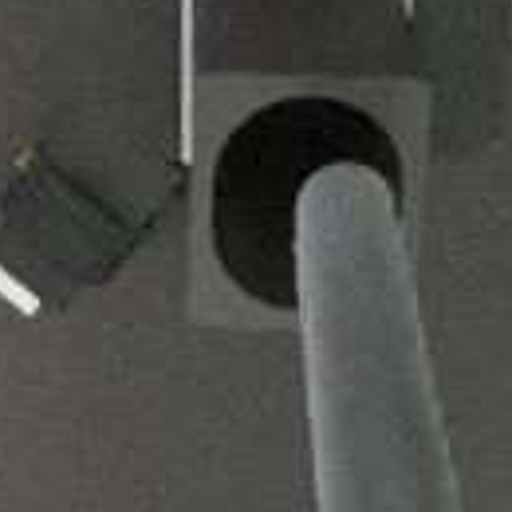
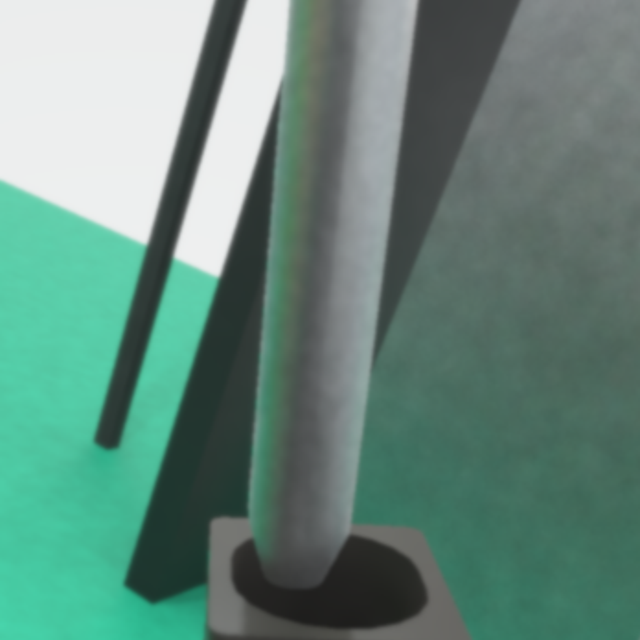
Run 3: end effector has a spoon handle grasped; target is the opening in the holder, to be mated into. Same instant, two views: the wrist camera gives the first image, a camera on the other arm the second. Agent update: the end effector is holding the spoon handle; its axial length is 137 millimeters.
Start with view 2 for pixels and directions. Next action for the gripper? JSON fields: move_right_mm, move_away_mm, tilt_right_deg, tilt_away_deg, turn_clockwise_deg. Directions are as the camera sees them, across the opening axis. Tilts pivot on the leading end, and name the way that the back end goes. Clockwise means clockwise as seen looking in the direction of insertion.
{"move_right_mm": 2.3, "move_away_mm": 0.3, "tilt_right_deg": 0, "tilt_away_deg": 0, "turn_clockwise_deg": 0}
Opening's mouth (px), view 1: (306, 206)
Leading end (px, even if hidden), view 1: (340, 207)
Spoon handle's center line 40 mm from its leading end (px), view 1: (383, 484)
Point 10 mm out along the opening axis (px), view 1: (312, 261)
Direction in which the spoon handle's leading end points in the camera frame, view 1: [0.07, -0.42, 0.91]
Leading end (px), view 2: (292, 570)
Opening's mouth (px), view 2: (326, 574)
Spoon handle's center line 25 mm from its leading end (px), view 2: (332, 177)
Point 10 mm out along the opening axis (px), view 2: (343, 432)
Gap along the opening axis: 0.2 mm
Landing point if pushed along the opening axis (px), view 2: (292, 572)
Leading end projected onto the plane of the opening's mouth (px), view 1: (340, 206)
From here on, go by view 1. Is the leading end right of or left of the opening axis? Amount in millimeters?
Right, 2.3 mm
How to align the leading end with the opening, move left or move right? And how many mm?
Left, 2.3 mm
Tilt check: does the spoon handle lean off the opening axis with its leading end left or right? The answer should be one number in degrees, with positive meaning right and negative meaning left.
0
